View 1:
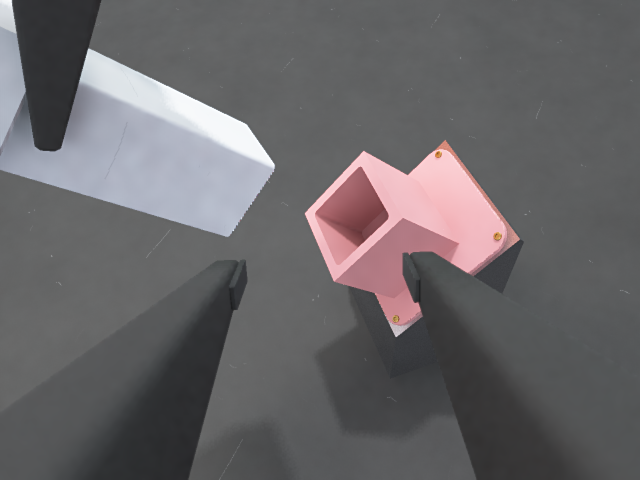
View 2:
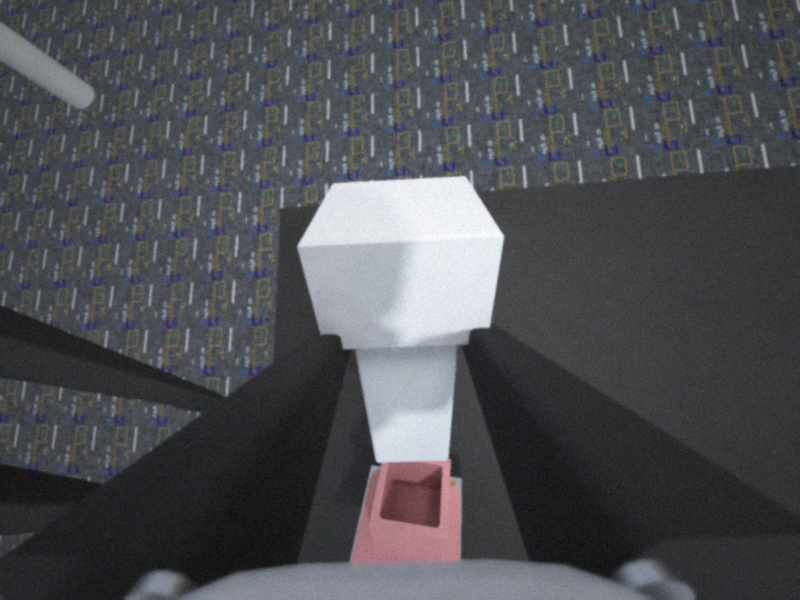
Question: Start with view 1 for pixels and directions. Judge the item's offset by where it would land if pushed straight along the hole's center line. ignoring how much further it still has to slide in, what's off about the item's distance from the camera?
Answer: it's too far

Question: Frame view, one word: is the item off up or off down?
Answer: down

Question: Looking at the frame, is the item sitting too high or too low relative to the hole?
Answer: Too low

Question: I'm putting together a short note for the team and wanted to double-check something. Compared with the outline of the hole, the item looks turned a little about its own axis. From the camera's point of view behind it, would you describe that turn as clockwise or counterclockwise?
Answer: Counterclockwise

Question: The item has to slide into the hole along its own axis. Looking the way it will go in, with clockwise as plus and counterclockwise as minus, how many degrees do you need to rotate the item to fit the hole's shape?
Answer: +9.7°

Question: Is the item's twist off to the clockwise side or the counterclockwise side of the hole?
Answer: counterclockwise
